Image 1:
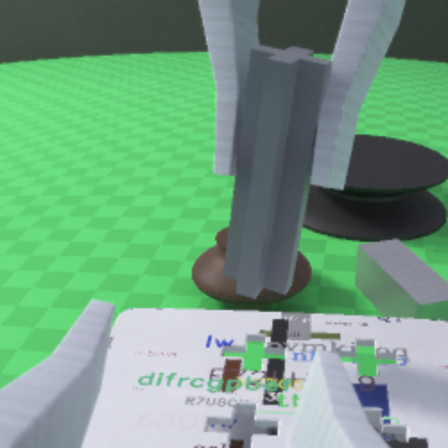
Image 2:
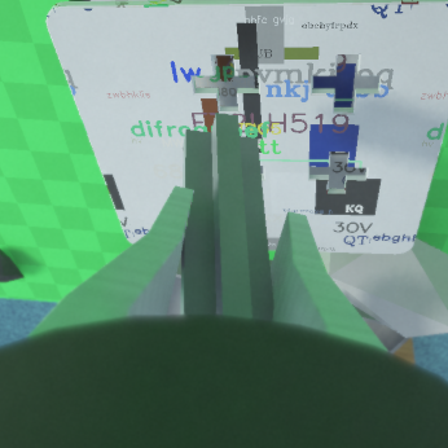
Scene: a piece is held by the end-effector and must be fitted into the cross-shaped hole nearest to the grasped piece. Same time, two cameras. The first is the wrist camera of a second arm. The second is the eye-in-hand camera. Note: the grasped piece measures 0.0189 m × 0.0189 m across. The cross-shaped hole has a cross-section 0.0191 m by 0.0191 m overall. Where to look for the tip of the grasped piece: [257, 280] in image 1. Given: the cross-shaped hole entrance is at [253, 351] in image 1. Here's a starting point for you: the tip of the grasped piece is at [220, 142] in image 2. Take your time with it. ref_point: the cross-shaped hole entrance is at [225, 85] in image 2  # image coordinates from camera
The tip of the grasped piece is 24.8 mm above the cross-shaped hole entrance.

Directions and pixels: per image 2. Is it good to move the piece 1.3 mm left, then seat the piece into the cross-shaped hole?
No. Tilt the piece's tail end 9° left, pivoting on its leading end. Turn it 16° counterclockwise, as seen from its tail end. Then make that move, and guide it straight in.
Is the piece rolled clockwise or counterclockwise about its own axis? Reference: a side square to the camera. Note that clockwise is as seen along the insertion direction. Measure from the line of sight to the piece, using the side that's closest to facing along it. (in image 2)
Clockwise
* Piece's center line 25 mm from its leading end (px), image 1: [269, 202]
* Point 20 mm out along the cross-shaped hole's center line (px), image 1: [253, 294]
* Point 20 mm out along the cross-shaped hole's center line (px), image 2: [217, 129]
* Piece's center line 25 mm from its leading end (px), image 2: [223, 215]
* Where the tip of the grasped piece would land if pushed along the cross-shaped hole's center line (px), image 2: [230, 85]
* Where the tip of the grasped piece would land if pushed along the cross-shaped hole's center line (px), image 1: [258, 351]
